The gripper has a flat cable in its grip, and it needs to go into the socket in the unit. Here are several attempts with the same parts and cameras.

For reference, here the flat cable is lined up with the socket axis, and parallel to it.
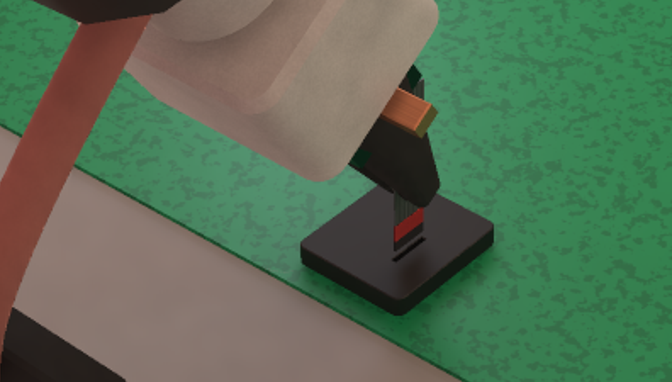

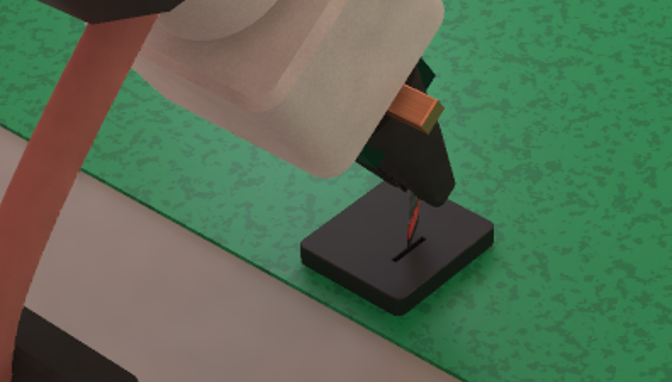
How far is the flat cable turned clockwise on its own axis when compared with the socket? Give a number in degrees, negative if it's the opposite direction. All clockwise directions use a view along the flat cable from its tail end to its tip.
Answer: -27

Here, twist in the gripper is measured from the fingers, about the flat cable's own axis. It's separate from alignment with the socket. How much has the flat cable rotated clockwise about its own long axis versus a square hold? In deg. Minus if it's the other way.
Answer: -27

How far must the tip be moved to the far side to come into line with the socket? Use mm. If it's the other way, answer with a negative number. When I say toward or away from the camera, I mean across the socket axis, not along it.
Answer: -4

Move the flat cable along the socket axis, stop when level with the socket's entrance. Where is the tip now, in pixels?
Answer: (412, 241)

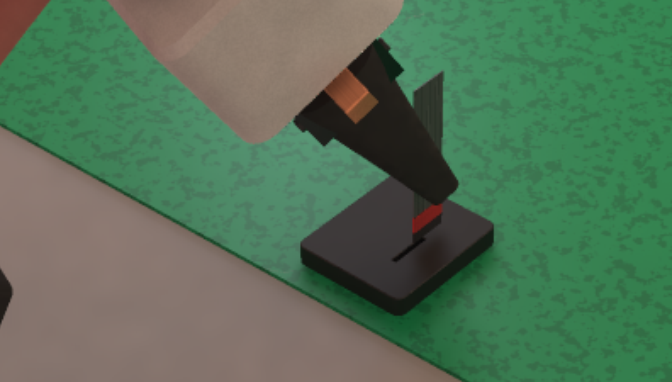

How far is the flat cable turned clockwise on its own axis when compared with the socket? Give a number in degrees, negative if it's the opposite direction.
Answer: 0

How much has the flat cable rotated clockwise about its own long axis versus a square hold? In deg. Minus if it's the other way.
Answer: -21

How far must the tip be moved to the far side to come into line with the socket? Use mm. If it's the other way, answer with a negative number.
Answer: -6

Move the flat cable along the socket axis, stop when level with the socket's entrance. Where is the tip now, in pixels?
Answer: (427, 237)

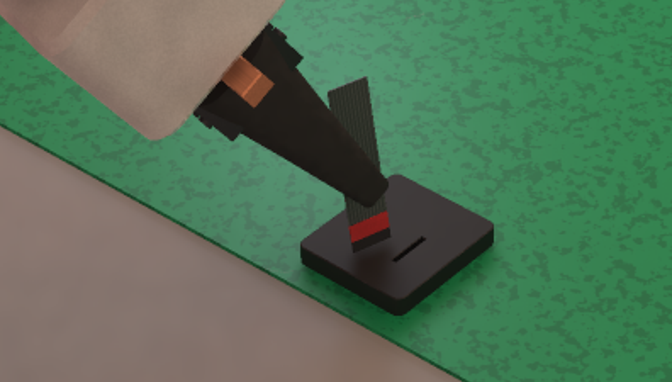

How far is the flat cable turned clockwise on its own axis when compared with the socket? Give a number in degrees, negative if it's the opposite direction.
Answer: 19

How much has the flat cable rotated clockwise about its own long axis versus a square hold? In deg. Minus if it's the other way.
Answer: 0

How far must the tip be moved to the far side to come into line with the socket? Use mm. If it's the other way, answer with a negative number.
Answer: -1

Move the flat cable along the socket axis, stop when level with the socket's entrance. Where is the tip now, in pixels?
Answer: (372, 247)

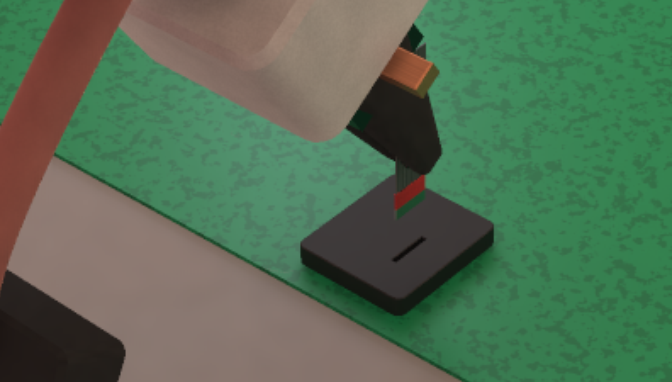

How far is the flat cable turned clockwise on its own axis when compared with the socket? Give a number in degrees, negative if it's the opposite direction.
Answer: 0

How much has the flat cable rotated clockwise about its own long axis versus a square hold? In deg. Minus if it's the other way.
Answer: 0

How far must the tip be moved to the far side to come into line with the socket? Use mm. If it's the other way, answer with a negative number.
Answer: 0

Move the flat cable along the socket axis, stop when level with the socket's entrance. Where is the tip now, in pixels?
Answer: (409, 249)

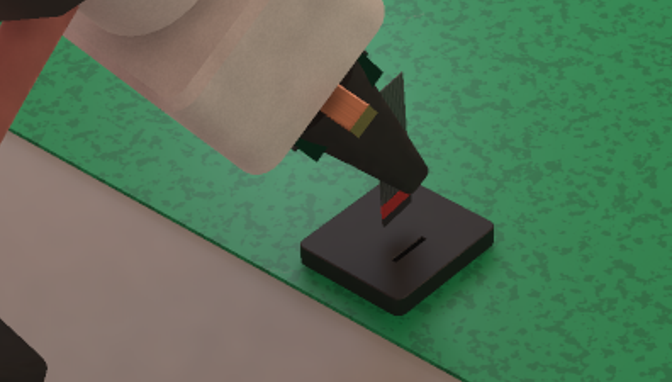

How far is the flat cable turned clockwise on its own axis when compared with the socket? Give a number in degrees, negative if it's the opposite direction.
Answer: 0

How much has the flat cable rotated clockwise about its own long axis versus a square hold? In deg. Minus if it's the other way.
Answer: -8

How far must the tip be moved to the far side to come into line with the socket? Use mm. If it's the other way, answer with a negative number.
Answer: -11

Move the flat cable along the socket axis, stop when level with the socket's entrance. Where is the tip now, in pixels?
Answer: (397, 226)

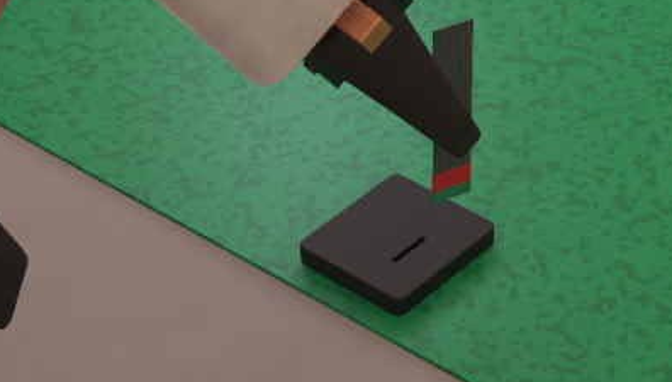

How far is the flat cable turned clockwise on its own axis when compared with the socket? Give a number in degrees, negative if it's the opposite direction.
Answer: 17

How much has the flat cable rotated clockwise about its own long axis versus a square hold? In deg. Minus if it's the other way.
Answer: 0

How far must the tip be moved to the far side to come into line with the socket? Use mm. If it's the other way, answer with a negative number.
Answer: 8

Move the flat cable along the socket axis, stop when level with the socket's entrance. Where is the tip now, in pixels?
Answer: (450, 266)

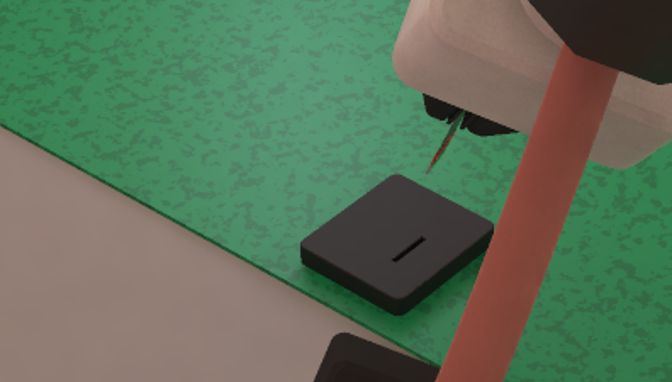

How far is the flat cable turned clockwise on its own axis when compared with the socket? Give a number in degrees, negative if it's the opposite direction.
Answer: -16

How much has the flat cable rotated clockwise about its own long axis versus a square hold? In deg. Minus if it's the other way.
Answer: 16

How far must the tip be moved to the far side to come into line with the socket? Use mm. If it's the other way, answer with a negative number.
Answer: -9

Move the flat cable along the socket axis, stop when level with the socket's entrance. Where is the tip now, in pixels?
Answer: (434, 230)
